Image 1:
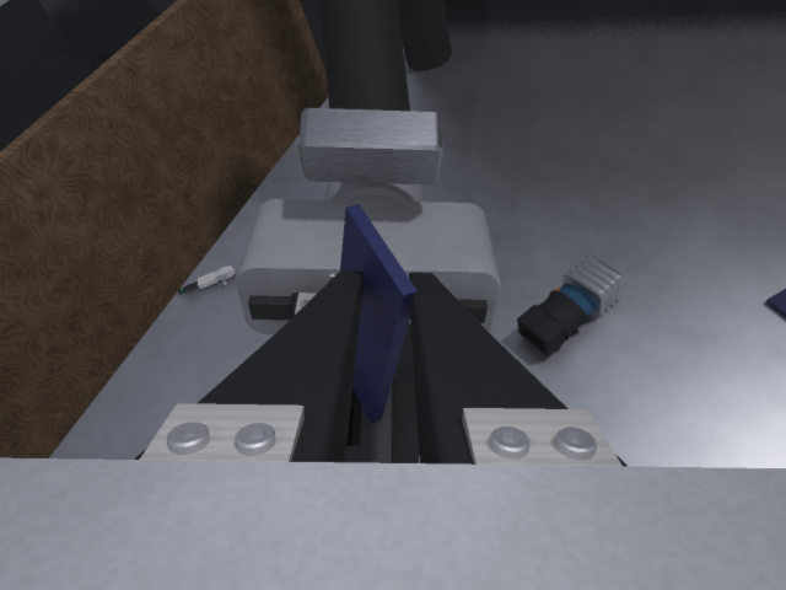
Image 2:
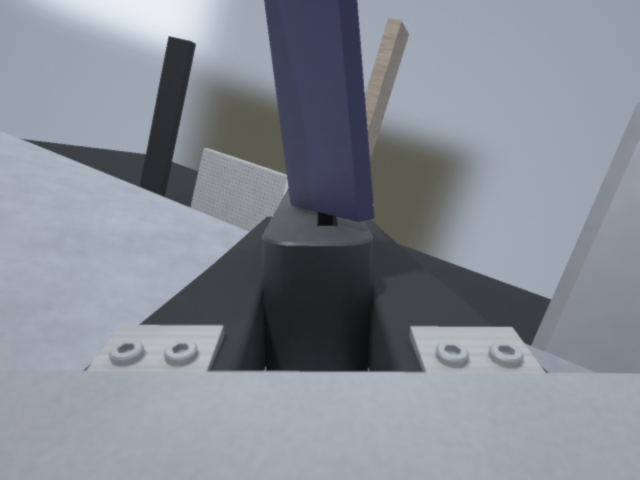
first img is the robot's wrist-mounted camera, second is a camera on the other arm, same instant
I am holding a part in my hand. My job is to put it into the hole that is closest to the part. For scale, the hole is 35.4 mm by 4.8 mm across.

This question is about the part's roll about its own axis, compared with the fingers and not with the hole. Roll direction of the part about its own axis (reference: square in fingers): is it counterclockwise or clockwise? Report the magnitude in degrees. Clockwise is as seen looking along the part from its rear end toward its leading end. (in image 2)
Counterclockwise, 28 deg
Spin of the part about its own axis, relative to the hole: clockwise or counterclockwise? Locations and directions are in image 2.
Counterclockwise
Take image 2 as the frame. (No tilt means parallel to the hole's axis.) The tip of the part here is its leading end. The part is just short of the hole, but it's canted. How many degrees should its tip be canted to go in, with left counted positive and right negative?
+7°
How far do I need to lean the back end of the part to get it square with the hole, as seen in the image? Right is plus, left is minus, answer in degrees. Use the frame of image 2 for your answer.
7°
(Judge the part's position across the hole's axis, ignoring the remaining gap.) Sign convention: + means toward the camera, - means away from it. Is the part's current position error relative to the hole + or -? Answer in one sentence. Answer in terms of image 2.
The error is +.
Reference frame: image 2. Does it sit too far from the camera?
No.
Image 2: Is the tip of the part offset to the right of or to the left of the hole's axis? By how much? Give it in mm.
Right, 0.2 mm
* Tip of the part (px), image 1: (356, 383)
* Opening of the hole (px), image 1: (355, 400)
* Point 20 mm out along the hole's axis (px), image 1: (353, 374)
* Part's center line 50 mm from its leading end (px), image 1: (369, 303)
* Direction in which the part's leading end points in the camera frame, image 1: [-0.14, 0.62, 0.77]
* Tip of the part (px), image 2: (327, 211)
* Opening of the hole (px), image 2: (326, 211)
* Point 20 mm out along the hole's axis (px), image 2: (327, 134)
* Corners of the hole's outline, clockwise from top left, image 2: (317, 201), (333, 201), (338, 226), (317, 226)
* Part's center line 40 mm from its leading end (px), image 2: (308, 38)
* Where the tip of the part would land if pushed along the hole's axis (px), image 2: (326, 216)
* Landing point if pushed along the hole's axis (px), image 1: (356, 384)
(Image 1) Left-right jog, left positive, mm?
0.7 mm
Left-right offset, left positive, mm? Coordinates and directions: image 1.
-0.7 mm
